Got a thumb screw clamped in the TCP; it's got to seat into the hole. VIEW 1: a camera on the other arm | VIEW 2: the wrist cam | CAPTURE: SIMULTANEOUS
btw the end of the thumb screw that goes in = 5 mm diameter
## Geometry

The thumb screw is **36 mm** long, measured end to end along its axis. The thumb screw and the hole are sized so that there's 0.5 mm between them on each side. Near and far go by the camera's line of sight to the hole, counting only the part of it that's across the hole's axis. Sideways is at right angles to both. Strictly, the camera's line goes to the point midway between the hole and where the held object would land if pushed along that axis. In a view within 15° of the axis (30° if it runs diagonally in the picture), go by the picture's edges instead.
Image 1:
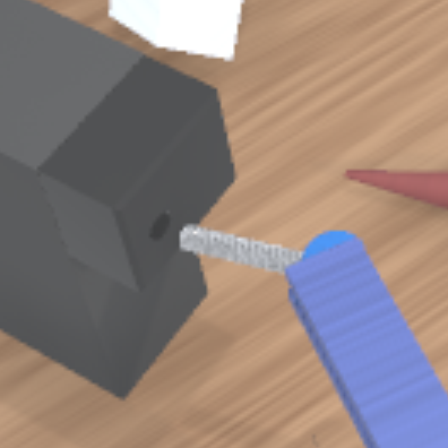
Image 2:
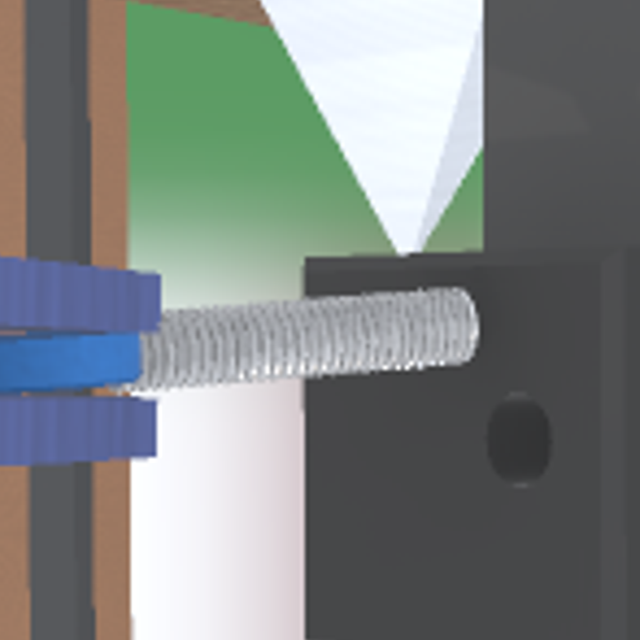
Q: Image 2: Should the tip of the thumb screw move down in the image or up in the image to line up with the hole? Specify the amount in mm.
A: Down, 7.5 mm
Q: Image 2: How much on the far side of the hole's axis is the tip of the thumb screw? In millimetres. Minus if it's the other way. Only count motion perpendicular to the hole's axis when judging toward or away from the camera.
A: 3.7
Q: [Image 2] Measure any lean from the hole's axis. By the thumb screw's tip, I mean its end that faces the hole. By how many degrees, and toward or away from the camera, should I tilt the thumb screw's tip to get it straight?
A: 12 degrees, away from the camera.
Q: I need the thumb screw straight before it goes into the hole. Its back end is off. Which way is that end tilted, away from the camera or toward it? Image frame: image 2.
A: Away from the camera.
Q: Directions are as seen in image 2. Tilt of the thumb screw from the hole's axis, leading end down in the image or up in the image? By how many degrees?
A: Up, 3 degrees
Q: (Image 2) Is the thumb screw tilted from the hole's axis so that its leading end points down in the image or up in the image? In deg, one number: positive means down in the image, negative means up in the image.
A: -3
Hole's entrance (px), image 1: (160, 226)
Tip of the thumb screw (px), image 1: (185, 236)
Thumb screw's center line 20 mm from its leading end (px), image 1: (280, 259)
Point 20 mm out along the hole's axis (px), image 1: (247, 272)
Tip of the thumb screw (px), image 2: (460, 325)
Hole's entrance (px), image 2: (518, 440)
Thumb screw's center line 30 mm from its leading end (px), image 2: (26, 360)
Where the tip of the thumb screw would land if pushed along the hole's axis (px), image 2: (476, 325)
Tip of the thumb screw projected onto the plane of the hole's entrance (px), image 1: (179, 233)
